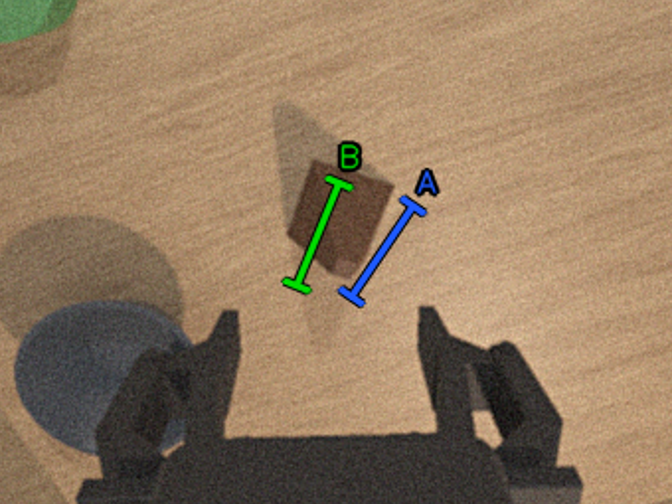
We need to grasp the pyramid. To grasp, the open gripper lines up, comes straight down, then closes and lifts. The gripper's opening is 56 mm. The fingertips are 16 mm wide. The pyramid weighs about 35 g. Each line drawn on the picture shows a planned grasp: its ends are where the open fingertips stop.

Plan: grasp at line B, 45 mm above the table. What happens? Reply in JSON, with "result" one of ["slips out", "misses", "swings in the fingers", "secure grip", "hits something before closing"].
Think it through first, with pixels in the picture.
Open fingertips: [296, 285] and [339, 183]
Way in: clear.
The fingers overlap it by 18 mm from their tips.
Width at the pads: 20 mm
Once gripped, the pads press on it about 15° from head-on.
Weight: about 35 g
Center of mass: [341, 225], 8 mm horizontally from the middle of where it's gripped
The pads can hold that.
Answer: {"result": "secure grip"}
